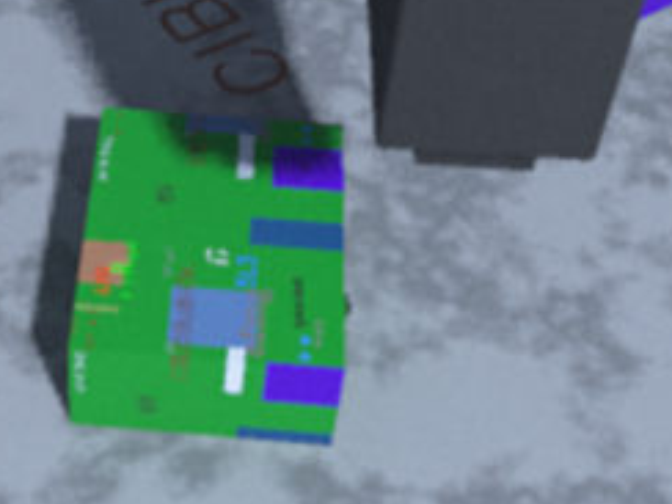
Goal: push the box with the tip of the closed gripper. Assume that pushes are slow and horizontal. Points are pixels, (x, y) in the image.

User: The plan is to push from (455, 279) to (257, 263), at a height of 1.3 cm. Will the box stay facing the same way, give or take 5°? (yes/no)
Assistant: yes
